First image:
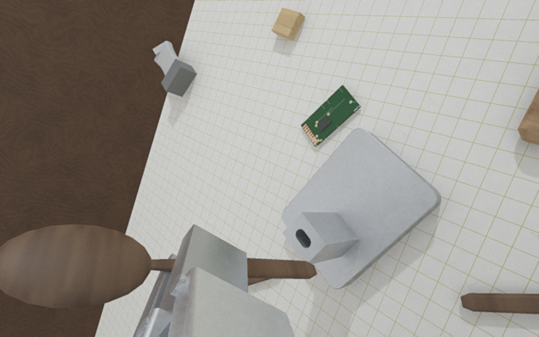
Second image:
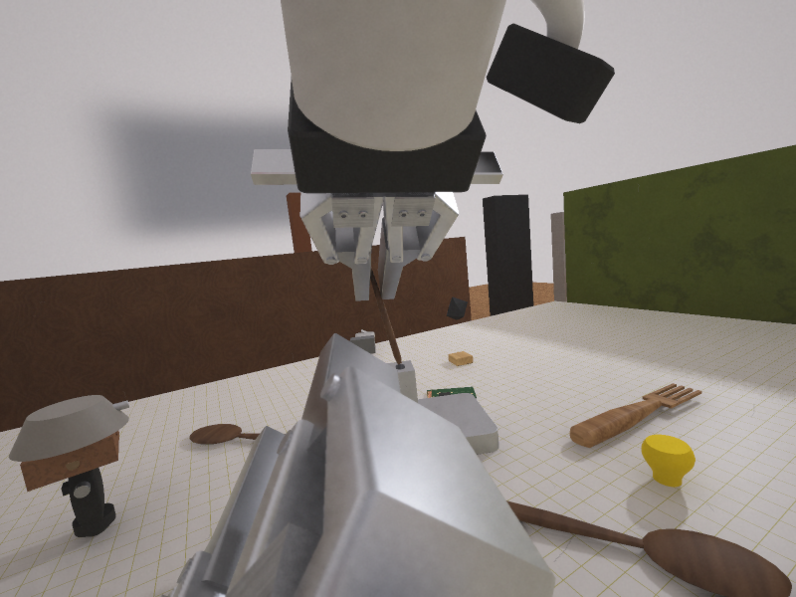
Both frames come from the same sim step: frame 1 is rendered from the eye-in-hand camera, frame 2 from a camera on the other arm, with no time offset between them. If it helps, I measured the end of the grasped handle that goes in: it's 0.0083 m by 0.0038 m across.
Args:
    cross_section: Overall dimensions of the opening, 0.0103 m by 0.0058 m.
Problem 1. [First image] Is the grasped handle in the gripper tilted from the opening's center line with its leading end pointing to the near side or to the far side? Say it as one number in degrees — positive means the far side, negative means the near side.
-19
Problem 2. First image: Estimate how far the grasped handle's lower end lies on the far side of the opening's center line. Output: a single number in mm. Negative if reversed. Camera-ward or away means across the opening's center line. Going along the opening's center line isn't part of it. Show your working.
The first image: leading end at (314, 270), opening at (303, 238)
The second image: leading end at (399, 363), opening at (400, 366)
Let g be the gap along the axis, d the offset away from the first image's camera, and s the offset downward in the first image
s ≈ 14.9 mm
In the first image it looks -3.0 mm out along the axis: 0.54 g + 0.84 d - 0.07 s = -3.0
In the second image it looks 1.7 mm out along the axis: 0.95 g + 0.14 d - 0.29 s = 1.7
Solving: g = 7.4 mm, d = -7.1 mm
Answer: -7.1
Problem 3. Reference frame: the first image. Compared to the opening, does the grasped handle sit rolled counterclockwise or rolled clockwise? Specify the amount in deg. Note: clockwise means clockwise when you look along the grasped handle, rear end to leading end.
Clockwise, 5°
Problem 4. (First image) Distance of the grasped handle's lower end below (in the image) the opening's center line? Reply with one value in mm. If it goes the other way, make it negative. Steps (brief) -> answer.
Leading end at (314, 270), opening at (303, 238)
Gap along the axis ≈ 7.4 mm
Pushed straight in, it lands at (322, 267)
Its miss has a component of 32.4 px toward the bottom of the picture
Scale that way ≈ 2.17 px/mm
Offset = 32.4 / 2.17 = 14.9 mm
Answer: 14.9
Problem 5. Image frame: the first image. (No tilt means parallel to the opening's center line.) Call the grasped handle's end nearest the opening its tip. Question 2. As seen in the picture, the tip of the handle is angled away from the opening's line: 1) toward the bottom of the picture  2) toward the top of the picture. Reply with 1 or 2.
1
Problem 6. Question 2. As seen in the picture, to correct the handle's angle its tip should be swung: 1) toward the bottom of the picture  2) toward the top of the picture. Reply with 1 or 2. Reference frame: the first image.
2
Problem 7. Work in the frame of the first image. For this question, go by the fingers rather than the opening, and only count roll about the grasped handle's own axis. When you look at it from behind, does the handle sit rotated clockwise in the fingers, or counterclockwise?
clockwise
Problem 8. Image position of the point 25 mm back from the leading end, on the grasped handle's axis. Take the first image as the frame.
(266, 268)
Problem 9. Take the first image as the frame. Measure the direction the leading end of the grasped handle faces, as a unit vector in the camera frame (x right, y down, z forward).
[0.85, 0.19, 0.49]
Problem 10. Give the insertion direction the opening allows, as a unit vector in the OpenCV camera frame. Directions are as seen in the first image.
[0.62, 0.11, 0.77]
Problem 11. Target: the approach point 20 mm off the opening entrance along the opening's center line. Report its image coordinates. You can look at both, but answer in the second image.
(396, 336)
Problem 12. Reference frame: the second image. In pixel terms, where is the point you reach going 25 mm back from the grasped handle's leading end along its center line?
(387, 323)
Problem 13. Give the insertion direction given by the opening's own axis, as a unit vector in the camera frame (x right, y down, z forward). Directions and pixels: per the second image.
[0.10, 0.98, 0.14]
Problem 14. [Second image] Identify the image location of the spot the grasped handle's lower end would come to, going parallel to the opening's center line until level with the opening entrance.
(401, 375)
